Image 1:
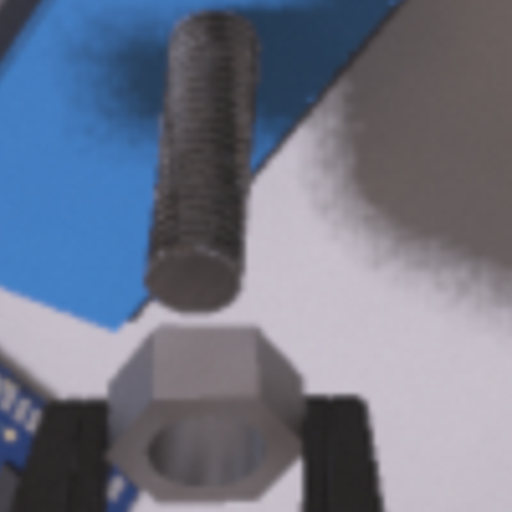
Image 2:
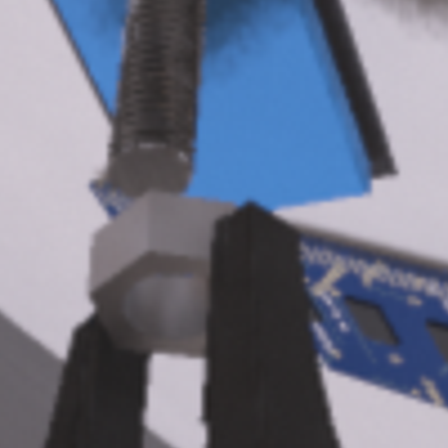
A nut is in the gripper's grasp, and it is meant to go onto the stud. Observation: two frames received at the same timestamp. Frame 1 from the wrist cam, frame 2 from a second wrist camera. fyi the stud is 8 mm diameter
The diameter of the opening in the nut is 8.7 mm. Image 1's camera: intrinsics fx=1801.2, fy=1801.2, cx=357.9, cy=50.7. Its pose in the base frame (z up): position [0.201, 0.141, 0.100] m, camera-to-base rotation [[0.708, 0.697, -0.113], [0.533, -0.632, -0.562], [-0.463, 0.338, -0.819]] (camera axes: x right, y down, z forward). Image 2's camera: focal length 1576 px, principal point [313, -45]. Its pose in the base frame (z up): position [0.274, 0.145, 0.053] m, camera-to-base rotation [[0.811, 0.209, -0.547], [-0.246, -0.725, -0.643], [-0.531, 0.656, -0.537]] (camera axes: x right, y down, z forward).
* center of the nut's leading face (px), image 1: [206, 377]
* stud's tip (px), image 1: [193, 285]
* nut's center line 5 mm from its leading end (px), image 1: [206, 432]
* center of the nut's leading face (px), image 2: [176, 243]
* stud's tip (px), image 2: [149, 176]
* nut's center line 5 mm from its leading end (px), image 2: [175, 289]
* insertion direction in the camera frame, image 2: [0.00, -0.66, 0.75]
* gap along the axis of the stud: 6.8 mm
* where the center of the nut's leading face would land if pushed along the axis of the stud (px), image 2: [181, 182]
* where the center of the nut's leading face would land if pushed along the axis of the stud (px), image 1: [212, 307]

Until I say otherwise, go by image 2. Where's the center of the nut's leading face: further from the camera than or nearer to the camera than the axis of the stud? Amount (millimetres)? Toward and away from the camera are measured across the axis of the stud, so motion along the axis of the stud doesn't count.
further, 0.6 mm

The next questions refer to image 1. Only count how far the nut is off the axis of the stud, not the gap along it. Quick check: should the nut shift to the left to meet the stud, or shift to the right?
It should shift to the left.
